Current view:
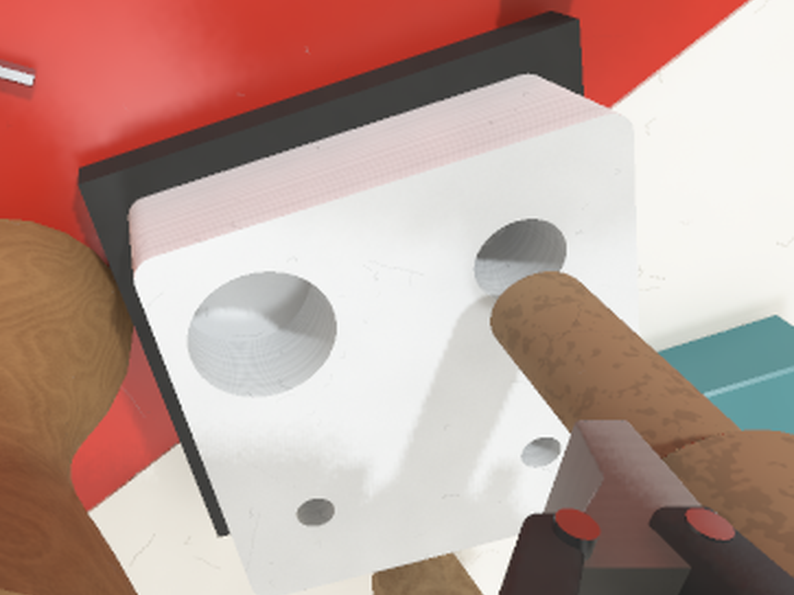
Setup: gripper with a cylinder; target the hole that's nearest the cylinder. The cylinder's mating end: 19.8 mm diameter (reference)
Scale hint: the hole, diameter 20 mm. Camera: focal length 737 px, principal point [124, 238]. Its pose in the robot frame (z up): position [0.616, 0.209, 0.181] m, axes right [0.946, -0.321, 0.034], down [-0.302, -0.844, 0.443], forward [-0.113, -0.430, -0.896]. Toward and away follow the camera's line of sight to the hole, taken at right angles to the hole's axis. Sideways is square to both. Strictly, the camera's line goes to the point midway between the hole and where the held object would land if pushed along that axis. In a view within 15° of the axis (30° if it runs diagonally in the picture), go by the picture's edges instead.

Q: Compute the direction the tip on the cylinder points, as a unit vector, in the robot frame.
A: [0.04, 0.00, -1.00]
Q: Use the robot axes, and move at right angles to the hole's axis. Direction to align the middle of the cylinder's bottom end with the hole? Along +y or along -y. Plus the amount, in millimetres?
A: +y, 6.0 mm
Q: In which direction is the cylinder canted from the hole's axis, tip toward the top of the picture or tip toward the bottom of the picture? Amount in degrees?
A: Up, 1.8°
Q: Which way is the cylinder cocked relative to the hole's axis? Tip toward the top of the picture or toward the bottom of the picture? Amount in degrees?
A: Up, 1.8°
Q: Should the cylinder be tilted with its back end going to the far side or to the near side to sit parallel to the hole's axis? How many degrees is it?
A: Far side, 1.0°
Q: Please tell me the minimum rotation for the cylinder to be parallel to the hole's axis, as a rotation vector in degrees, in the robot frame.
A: [0, 2, 0]
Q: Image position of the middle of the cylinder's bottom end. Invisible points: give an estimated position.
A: [534, 307]
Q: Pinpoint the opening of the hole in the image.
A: [520, 260]
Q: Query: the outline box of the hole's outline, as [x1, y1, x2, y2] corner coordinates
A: [474, 218, 566, 300]
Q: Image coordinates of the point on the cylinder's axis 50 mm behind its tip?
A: [700, 487]
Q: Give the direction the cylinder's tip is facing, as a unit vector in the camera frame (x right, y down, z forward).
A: [0.00, -0.45, 0.89]
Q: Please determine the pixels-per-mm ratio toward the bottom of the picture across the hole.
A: 4.9
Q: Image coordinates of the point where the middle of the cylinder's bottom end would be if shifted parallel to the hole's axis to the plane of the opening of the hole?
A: [512, 286]
